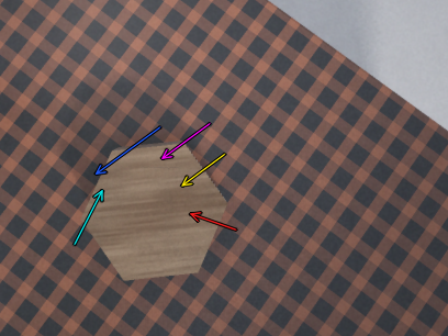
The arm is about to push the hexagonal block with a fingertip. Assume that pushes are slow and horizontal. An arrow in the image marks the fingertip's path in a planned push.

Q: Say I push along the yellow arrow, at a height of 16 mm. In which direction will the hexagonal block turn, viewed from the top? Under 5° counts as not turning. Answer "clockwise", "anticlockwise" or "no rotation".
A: no rotation
